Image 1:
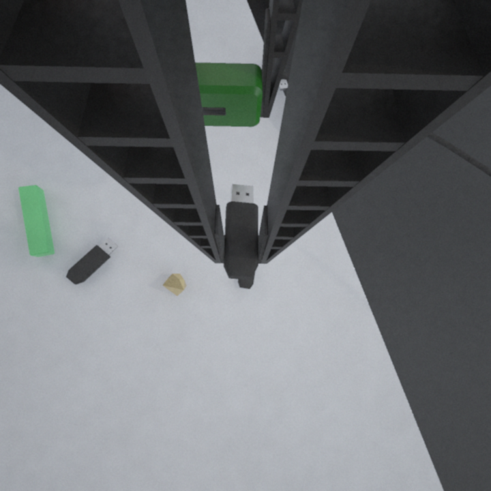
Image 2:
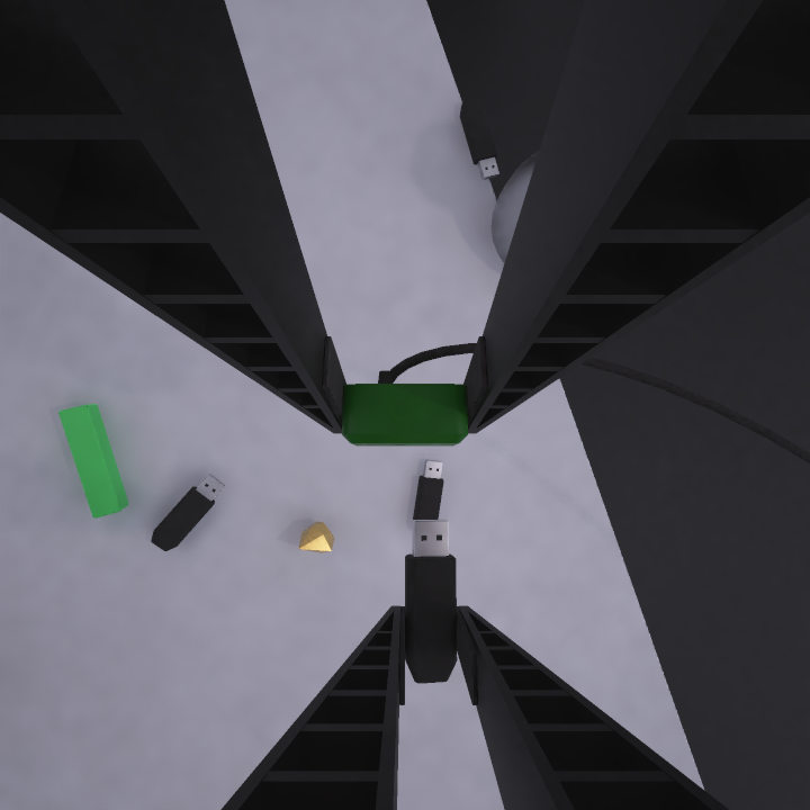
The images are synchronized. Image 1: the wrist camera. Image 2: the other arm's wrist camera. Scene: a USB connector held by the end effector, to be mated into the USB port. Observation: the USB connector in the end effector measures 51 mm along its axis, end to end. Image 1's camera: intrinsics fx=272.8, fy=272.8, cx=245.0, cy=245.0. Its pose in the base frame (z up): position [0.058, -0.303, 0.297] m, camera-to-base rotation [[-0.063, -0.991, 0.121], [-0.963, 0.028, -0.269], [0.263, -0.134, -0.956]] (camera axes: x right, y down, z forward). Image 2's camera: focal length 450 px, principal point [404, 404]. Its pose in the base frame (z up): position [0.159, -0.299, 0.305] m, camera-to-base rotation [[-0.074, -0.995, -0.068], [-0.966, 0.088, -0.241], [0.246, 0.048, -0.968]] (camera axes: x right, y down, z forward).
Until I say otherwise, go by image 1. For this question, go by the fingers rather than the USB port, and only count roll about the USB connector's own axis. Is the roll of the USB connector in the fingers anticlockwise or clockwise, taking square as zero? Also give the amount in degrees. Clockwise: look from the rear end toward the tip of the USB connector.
9° clockwise
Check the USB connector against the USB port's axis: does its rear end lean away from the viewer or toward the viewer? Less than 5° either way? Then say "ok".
ok
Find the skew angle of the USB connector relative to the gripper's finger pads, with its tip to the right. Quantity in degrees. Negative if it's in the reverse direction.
0
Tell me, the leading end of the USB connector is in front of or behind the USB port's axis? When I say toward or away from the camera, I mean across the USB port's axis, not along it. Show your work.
Image 1: tip at [242, 186], USB port at [213, 111]
Image 2: tip at [430, 520], USB port at [385, 444]
Let g be the gap along the axis, d the offset away from image 1's camera, and s the offset to the right in image 1
s ≈ 16.3 mm
In image 1 it looks 35.4 mm out along the axis: 0.71 g + 0.7 d - 0.05 s = 35.4
In image 2 it looks 26.2 mm out along the axis: 1.0 g + 0.05 d = 26.2
Solving: g = 24.9 mm, d = 26.5 mm
=> behind
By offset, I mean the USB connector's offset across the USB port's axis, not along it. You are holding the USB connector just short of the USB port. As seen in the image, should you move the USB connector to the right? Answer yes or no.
No
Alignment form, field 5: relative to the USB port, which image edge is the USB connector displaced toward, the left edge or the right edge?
Right edge
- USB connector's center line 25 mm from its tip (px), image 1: [241, 228]
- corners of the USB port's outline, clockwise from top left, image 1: [199, 107], [225, 107], [226, 115], [200, 115]
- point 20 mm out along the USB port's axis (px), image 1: [211, 145]
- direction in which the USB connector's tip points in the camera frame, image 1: [0.01, -0.94, 0.33]
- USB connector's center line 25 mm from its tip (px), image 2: [430, 595]
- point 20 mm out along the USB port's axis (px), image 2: [384, 513]
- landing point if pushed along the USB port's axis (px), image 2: [429, 448]
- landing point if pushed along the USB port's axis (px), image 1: [242, 148]
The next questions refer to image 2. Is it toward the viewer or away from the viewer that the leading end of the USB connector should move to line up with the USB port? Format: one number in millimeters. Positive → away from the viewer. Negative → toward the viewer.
-27.5
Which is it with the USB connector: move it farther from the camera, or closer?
Move it closer to the camera, 27.5 mm.
